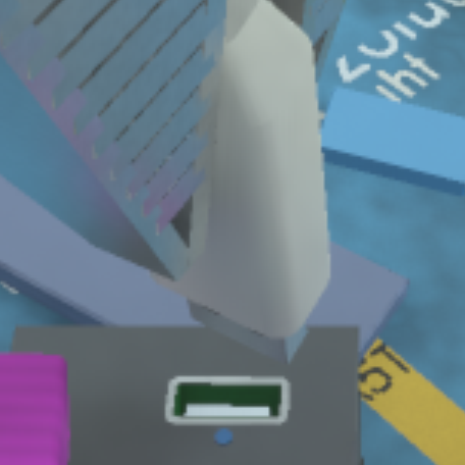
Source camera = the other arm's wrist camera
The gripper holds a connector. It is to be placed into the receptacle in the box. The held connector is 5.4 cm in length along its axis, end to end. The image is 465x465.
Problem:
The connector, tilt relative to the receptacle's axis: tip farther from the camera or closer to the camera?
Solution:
farther
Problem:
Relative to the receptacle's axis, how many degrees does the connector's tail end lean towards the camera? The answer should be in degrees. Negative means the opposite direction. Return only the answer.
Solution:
12.0
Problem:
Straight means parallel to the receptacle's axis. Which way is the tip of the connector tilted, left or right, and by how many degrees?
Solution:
Right, 1.9 degrees
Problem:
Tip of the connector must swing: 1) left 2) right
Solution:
1
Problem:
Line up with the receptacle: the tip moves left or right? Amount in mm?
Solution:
left, 3.4 mm
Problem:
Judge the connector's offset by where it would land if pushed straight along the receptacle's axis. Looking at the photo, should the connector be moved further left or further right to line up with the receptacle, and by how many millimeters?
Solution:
Further left, 3.4 mm
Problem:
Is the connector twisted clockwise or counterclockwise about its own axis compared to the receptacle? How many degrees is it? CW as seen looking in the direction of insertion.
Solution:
clockwise, 27.7°
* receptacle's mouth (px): (227, 400)
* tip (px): (248, 325)
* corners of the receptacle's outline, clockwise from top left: (176, 383), (282, 383), (279, 418), (172, 416)
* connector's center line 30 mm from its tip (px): (220, 172)
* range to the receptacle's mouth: 16.0 cm
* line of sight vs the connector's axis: 26.9°
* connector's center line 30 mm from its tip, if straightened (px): (223, 117)
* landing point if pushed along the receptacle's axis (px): (257, 401)
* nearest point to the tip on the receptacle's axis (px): (217, 324)
